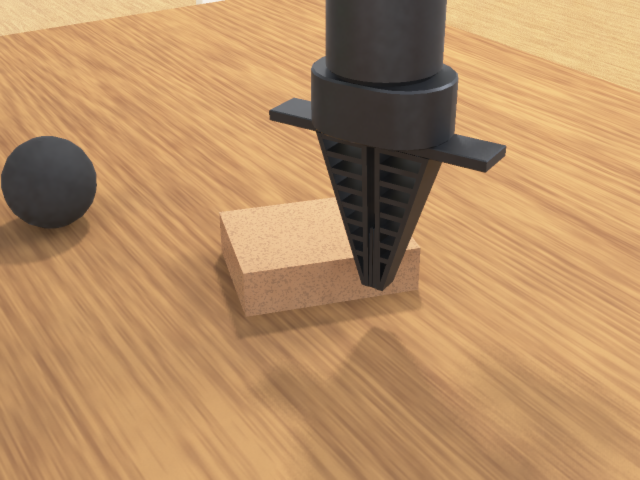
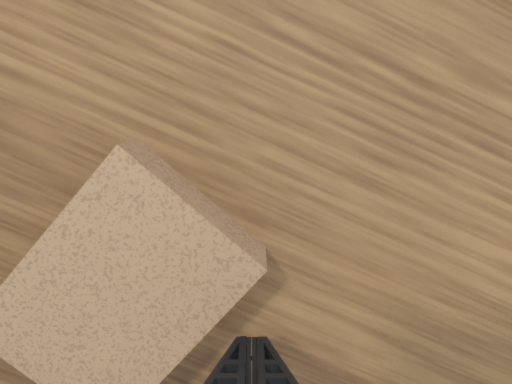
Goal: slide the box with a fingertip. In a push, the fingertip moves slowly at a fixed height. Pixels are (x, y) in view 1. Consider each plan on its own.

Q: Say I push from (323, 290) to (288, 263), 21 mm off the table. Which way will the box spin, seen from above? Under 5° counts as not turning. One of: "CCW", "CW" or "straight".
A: CW

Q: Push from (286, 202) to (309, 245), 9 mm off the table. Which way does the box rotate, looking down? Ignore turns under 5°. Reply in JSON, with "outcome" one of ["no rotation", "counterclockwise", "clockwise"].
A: {"outcome": "no rotation"}

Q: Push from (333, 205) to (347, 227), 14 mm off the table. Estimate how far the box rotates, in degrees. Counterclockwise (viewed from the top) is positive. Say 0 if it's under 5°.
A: -18

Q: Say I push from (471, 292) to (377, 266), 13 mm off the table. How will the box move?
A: It slides, and turns counterclockwise by about 15° (seen from above).

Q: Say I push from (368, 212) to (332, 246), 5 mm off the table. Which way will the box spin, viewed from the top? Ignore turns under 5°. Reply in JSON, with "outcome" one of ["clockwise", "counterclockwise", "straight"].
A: {"outcome": "clockwise"}

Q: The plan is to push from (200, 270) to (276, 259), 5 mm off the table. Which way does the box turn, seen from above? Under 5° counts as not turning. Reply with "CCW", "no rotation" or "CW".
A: CW

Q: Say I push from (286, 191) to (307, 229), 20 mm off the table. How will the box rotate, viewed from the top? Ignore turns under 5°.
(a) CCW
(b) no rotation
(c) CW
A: b
